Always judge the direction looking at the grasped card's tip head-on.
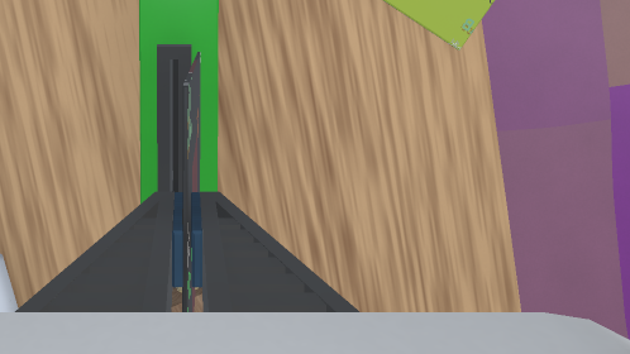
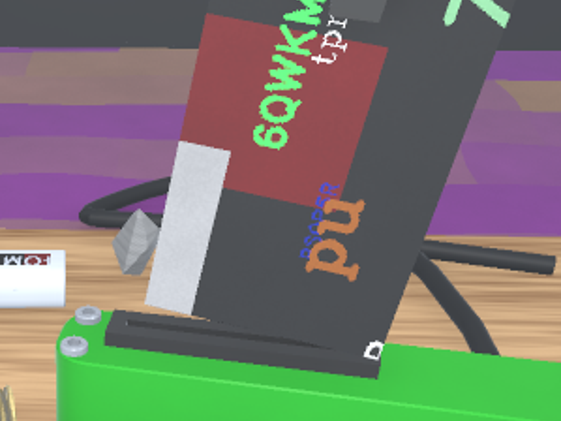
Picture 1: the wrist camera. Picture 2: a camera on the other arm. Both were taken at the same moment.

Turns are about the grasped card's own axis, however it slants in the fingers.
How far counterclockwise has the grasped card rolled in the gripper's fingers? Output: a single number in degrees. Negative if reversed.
0
